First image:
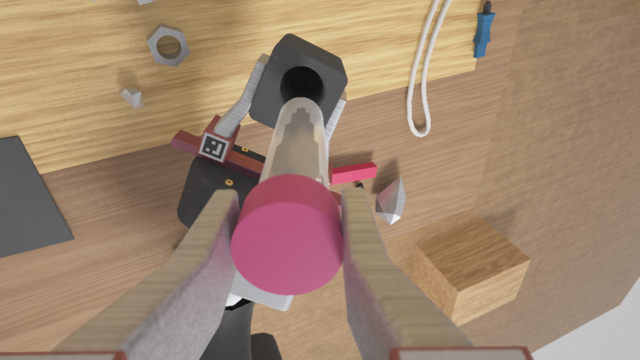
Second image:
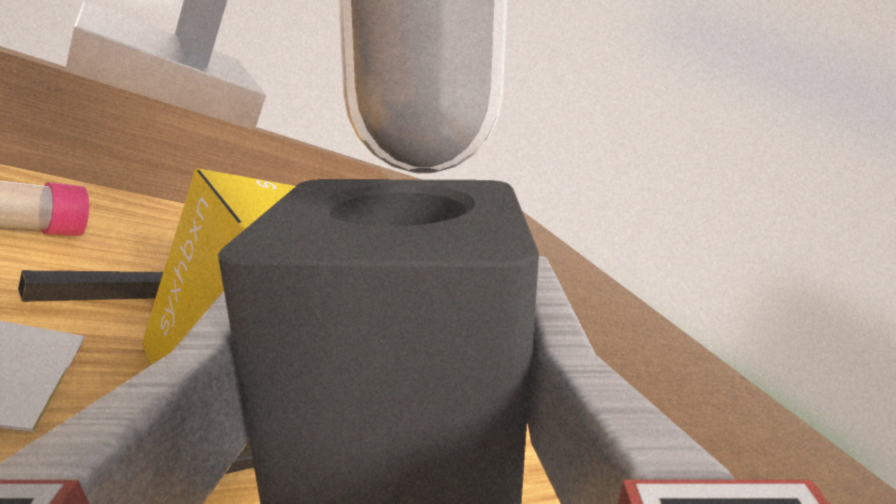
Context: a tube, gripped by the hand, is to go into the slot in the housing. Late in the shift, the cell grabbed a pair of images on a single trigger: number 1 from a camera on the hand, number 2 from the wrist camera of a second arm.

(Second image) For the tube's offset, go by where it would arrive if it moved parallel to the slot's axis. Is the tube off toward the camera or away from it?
toward
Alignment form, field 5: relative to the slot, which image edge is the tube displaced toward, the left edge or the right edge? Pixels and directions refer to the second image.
Right edge
